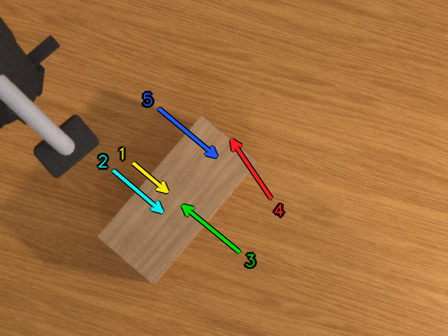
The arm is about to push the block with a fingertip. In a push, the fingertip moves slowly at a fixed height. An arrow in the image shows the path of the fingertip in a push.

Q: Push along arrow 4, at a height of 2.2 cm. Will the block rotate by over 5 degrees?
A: Yes
